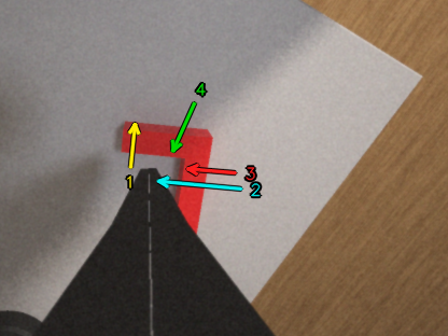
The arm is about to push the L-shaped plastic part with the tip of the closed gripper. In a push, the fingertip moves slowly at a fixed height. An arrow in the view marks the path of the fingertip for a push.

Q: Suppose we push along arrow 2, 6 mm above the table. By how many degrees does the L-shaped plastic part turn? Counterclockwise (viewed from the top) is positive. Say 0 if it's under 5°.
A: -30

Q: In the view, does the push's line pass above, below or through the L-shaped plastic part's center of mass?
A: Below it

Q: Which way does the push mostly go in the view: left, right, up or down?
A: left

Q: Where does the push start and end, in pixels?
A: From (240, 188) to (158, 181)
